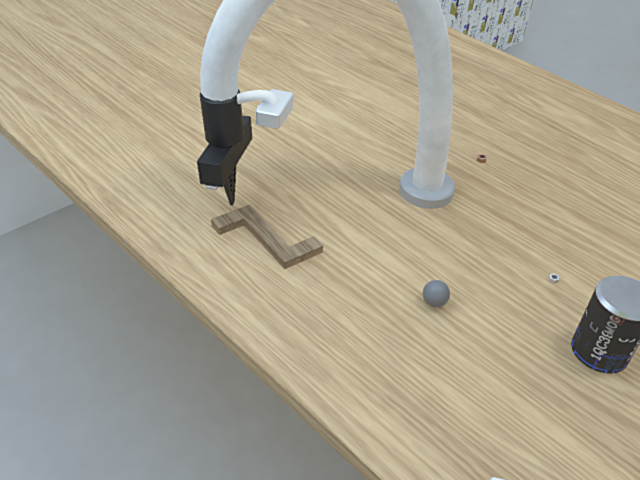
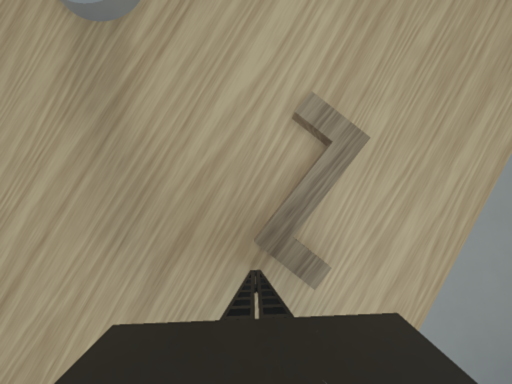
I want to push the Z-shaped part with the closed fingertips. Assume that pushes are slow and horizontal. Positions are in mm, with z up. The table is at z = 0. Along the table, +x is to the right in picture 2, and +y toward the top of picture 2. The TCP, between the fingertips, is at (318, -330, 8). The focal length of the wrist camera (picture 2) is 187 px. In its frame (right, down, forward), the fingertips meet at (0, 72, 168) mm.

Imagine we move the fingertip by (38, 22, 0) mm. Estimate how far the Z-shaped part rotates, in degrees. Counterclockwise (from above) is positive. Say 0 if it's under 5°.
9

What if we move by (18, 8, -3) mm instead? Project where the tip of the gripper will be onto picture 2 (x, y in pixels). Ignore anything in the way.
(274, 262)
